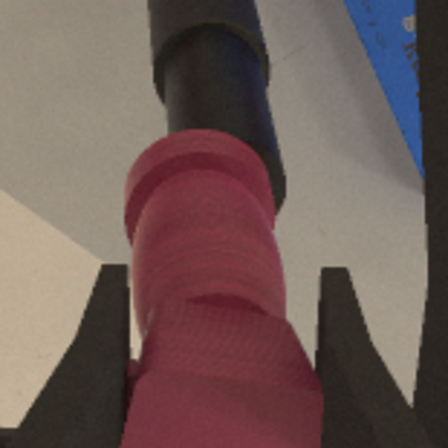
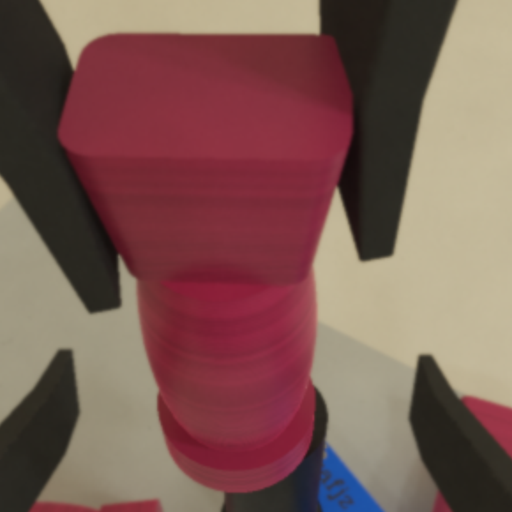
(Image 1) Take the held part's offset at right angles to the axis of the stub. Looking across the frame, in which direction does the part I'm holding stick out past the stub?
To the left.

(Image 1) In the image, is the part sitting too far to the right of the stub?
No
